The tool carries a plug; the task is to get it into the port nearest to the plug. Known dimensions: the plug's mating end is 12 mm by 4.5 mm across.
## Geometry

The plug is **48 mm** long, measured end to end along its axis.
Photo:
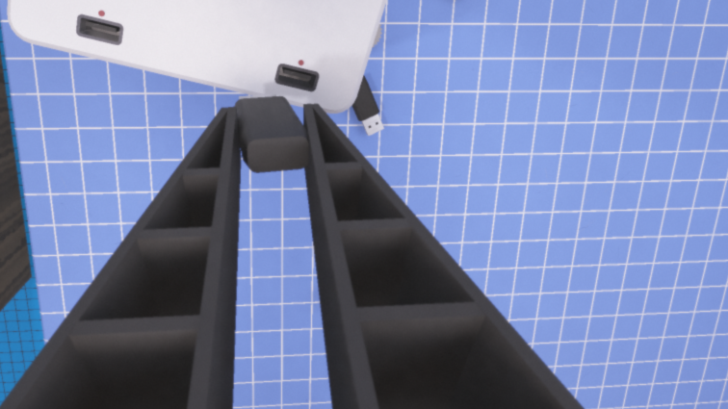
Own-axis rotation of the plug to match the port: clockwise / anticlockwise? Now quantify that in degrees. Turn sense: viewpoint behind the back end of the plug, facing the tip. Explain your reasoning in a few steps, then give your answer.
Across its tip, its midline runs from (239, 103) to (276, 100)
Matched to the port, that would run from (239, 98) to (275, 105)
So it's rolled about 16° anticlockwise
=> Clockwise, 16 degrees

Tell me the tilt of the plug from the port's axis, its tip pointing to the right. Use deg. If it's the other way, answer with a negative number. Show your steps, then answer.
Tip at (257, 101)
30 mm back along its center line: (268, 130)
If it were straight, that would be at (257, 129)
The difference has a component of 11.3 px to the right
At about 3.81 px/mm, that's 11.3 / 3.81 = 3.0 mm
Its back end leans asin(3.0 / 30) = 6° that way, so its tip points to the left
=> -6

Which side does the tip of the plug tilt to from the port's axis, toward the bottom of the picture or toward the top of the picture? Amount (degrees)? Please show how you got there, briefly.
Tip at (257, 101)
30 mm back along its center line: (268, 130)
If it were straight, that would be at (257, 129)
The difference has a component of 1.2 px toward the bottom of the picture
At about 3.63 px/mm, that's 1.2 / 3.63 = 0.3 mm
Its back end leans asin(0.3 / 30) = 1° that way, so its tip points toward the top of the picture
=> Up, 1 degree

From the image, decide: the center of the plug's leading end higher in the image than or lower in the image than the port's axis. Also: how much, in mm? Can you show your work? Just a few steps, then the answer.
Tip at (257, 101), port at (297, 77)
Gap along the axis ≈ 10.6 mm
Pushed straight in, it lands at (257, 94)
Its miss has a component of 16.3 px toward the bottom of the picture
Scale that way ≈ 2.88 px/mm
Offset = 16.3 / 2.88 = 5.7 mm
=> Lower, 5.7 mm

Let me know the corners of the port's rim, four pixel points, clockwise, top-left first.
(281, 66), (316, 74), (312, 88), (277, 80)

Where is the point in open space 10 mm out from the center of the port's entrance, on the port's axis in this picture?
(299, 83)

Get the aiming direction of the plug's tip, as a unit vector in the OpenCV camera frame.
[-0.15, -0.36, 0.92]

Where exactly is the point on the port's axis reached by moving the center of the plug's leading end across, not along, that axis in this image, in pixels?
(299, 84)
